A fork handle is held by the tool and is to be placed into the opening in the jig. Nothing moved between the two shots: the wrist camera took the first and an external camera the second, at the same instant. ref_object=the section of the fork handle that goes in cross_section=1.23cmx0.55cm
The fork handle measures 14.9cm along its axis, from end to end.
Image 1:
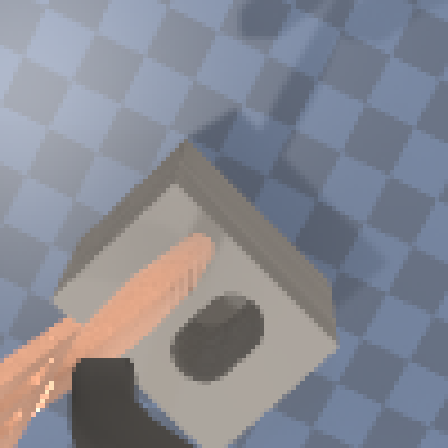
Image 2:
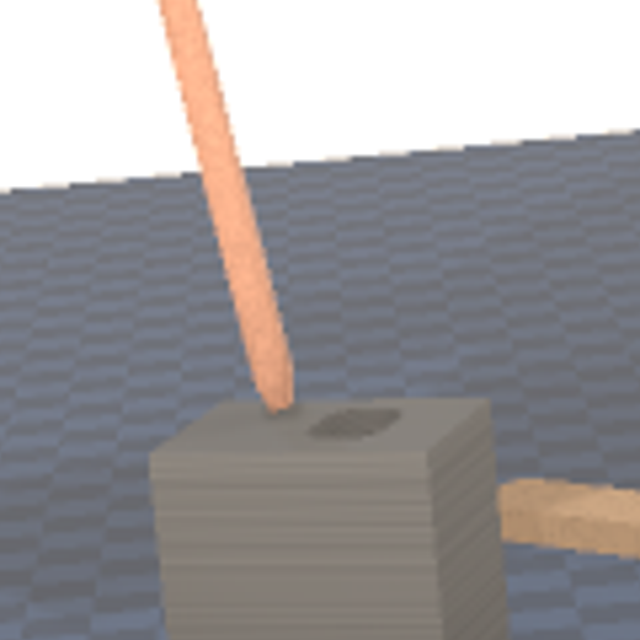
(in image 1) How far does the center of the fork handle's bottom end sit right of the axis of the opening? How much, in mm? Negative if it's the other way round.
-6.4
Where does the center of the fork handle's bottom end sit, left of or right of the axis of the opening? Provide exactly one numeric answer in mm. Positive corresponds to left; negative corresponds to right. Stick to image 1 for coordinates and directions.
6.4
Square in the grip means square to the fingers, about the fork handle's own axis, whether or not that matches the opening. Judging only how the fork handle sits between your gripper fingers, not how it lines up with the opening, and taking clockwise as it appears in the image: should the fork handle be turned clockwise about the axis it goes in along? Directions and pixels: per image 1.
No
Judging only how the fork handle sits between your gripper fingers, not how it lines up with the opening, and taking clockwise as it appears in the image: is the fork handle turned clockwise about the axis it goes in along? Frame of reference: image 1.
Yes
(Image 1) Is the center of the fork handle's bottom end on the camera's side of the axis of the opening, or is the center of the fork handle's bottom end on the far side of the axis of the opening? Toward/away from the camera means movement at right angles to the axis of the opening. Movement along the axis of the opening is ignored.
camera's side
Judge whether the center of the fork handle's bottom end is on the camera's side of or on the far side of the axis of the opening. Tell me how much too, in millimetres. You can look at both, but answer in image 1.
13.8 mm to the camera's side
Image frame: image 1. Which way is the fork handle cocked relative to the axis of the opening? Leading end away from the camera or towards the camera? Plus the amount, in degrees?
6.8° away
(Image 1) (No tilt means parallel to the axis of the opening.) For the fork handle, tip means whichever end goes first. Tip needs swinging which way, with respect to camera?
Toward the camera.
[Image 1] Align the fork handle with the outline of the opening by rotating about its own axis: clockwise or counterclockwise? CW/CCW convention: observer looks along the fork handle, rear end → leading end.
clockwise
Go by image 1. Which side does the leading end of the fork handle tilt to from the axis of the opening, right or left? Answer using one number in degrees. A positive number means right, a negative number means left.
7.0
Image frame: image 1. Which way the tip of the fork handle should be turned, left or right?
It should be turned to the left.
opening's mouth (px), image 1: (217, 338)
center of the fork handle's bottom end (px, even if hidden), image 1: (192, 262)
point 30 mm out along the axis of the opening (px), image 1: (212, 394)
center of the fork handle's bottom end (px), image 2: (281, 405)
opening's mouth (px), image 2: (354, 423)
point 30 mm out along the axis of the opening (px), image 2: (335, 220)
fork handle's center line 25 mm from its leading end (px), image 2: (239, 241)
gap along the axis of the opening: 1.2 mm
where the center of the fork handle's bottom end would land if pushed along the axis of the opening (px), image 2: (282, 413)
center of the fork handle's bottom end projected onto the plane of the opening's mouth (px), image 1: (192, 261)
